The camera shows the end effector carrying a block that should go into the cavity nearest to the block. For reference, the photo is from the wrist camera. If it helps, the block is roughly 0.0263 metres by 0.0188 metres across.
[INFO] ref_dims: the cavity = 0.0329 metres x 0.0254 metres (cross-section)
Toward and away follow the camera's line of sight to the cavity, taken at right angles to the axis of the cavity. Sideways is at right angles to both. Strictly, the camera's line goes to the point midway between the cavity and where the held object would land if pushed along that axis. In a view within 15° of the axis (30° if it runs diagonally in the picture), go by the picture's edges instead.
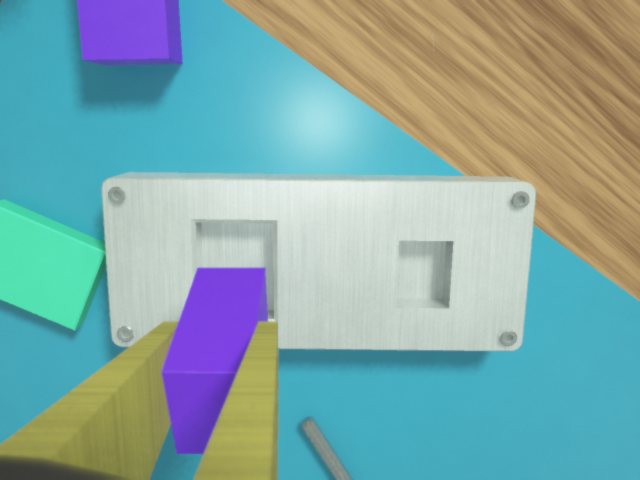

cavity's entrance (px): (234, 272)
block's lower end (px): (234, 305)
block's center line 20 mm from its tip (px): (224, 351)
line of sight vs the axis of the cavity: 17.2°
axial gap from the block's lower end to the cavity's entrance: 25 mm
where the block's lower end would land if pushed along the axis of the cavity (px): (245, 280)

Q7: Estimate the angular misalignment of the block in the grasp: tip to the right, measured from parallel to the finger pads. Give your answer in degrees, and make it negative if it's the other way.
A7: 0.7

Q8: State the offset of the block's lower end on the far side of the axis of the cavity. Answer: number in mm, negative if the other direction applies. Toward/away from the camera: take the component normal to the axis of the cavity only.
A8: 1

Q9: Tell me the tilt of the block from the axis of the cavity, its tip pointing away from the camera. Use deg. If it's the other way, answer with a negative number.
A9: -16.9

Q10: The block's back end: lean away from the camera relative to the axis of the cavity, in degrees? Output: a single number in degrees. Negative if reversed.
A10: 16.9

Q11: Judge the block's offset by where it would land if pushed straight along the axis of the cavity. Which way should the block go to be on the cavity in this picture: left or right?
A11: left

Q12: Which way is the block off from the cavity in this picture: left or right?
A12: right

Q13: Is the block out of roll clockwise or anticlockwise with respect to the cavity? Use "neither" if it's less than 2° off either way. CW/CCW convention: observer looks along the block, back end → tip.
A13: neither

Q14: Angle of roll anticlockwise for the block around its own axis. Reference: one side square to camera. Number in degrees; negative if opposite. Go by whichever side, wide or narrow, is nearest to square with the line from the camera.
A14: 14.2
